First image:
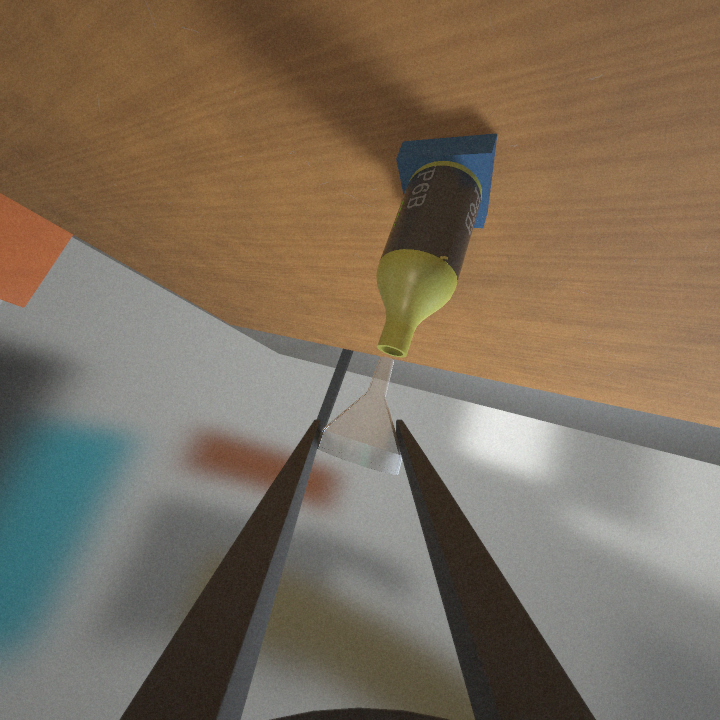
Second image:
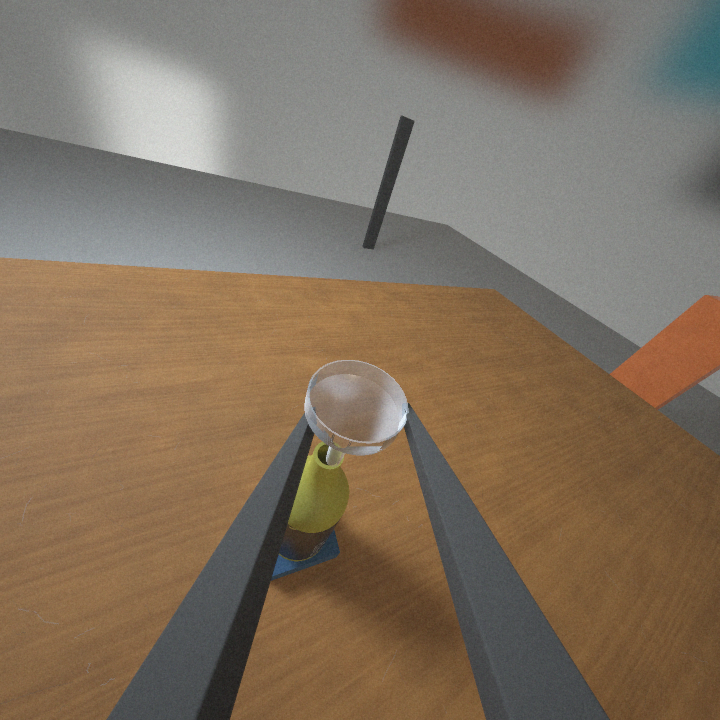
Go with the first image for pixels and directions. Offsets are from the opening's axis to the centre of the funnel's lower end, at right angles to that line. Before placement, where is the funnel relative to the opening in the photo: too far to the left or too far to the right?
It's too far to the left.
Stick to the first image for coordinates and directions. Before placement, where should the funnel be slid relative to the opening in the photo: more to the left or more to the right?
It should be slid more to the right.
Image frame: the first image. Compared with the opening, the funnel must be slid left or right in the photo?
Right
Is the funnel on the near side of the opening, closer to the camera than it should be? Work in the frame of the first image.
Yes
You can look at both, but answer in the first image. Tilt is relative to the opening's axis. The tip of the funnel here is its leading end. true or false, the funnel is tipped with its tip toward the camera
false
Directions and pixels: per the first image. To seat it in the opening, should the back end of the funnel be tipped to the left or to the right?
left
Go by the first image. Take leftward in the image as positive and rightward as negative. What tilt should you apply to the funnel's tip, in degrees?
-2°
